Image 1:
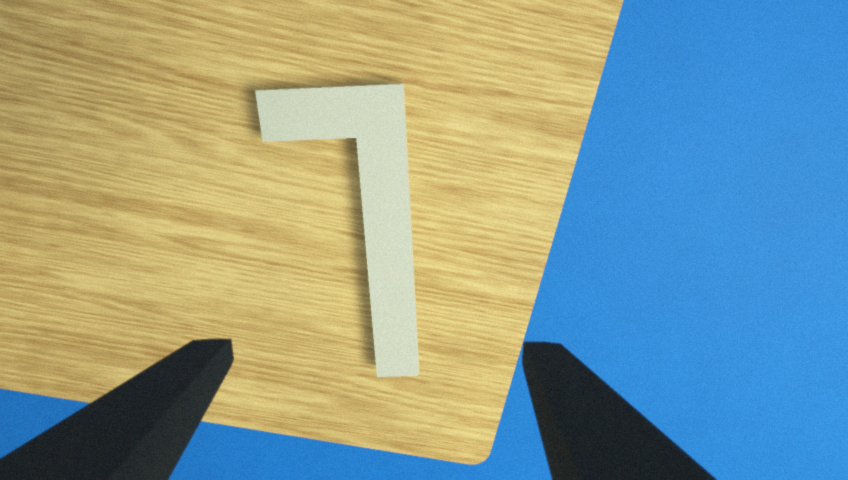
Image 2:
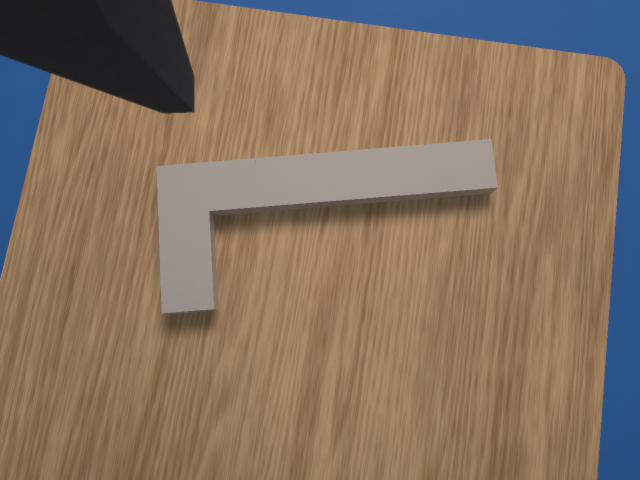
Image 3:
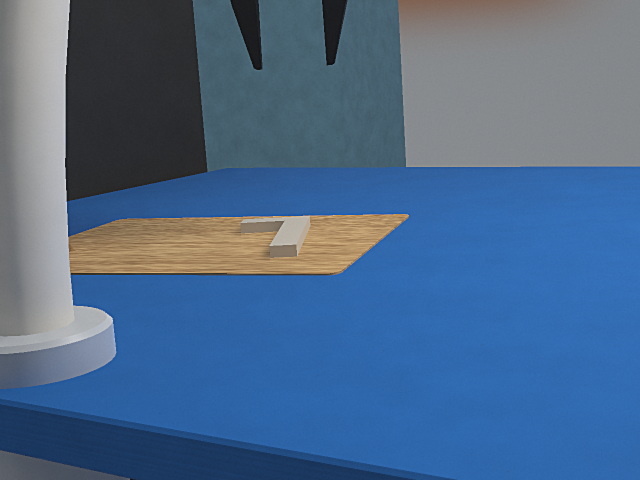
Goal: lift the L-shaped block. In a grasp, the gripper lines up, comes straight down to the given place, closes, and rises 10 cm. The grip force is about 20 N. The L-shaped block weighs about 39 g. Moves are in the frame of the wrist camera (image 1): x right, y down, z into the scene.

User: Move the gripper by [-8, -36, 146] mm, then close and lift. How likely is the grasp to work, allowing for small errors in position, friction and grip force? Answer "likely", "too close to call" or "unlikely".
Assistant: likely

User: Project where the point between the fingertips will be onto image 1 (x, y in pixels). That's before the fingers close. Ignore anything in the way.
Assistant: [387, 212]

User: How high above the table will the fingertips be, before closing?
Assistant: 3 mm

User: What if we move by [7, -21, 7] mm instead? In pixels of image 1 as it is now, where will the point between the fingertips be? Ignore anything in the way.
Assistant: [412, 247]

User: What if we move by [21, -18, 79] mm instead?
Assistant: [457, 251]
